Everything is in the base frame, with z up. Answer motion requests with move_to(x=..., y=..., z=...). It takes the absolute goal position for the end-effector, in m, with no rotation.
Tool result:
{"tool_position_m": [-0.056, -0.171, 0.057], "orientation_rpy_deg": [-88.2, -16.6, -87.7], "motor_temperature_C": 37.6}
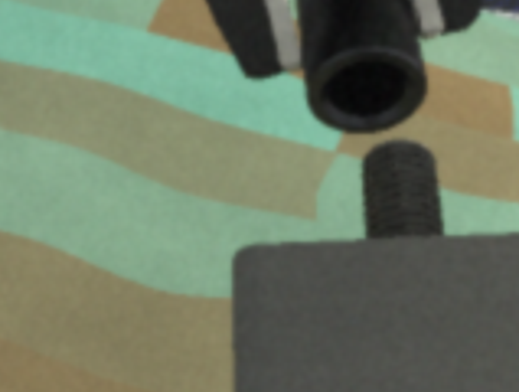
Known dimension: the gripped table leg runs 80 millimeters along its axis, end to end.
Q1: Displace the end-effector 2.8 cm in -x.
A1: move_to(x=-0.084, y=-0.171, z=0.057)
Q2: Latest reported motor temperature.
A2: 37.6 C
